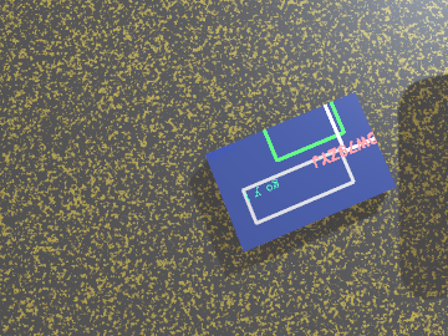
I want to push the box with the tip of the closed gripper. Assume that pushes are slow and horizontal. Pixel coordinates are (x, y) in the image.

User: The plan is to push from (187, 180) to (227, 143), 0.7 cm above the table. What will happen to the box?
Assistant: It slides, and turns clockwise by about 20° (seen from above).
